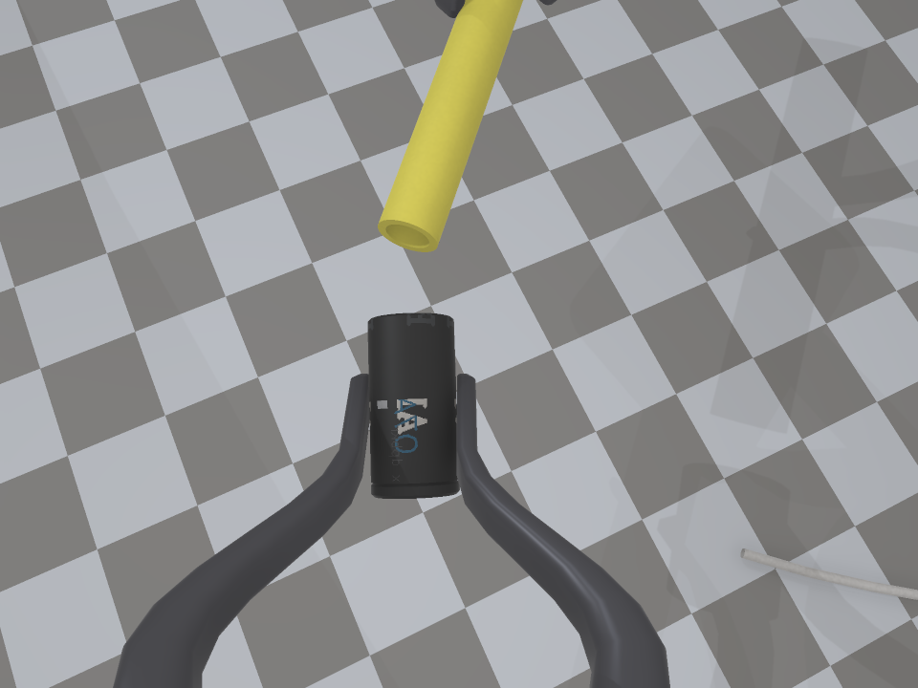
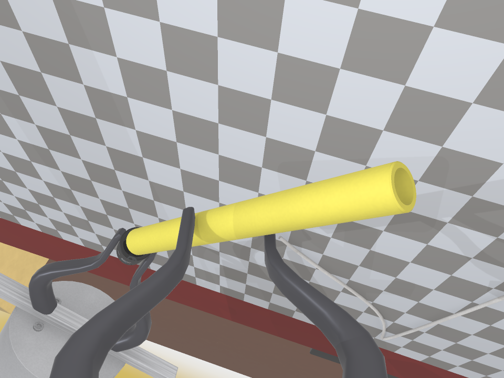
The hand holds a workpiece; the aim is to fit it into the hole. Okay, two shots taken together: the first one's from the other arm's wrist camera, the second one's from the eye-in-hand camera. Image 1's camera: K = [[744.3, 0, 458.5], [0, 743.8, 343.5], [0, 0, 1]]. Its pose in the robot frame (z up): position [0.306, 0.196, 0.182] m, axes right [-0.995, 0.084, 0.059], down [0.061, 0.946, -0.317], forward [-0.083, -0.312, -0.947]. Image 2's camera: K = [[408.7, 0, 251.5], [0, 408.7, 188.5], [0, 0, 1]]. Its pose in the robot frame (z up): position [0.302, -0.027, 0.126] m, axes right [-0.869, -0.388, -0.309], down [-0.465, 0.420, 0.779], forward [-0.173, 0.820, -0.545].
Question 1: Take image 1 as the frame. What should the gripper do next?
Swing the workpiece's back end 20° left and 10° towards the camera, pivoting on its tip. Shift the workpiece 1.0 mm away from the camera. Then slide it straight in.
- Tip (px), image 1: (407, 236)
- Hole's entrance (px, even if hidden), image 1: (410, 319)
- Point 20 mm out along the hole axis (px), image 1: (407, 207)
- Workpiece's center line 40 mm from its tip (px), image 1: (474, 53)
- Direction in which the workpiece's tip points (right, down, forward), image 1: [-0.30, 0.91, -0.29]
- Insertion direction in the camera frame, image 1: [0.04, 0.99, -0.12]
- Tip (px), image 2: (138, 241)
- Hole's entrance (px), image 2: (137, 243)
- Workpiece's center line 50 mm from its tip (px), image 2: (212, 226)
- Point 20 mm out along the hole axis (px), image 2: (141, 237)
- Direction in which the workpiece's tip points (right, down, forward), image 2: [-0.67, 0.19, 0.71]
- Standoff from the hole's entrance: 14.4 mm
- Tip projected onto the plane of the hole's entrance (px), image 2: (135, 245)
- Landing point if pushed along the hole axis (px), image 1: (409, 318)
